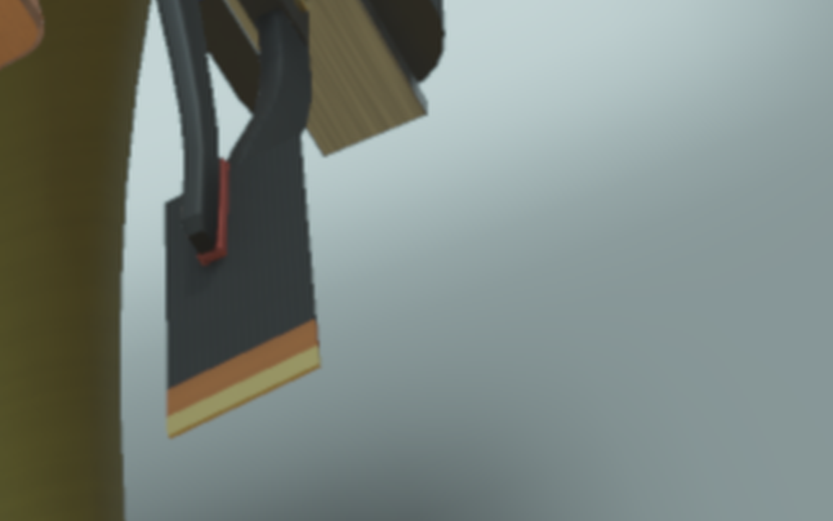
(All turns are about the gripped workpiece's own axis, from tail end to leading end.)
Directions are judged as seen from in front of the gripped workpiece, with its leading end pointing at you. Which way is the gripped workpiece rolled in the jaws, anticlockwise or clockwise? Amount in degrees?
3 degrees anticlockwise
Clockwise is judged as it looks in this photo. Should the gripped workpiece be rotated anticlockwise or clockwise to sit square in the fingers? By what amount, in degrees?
3 degrees clockwise
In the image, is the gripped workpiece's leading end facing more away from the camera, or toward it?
toward
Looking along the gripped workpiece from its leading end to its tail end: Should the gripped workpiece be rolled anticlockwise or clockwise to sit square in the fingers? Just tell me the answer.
clockwise
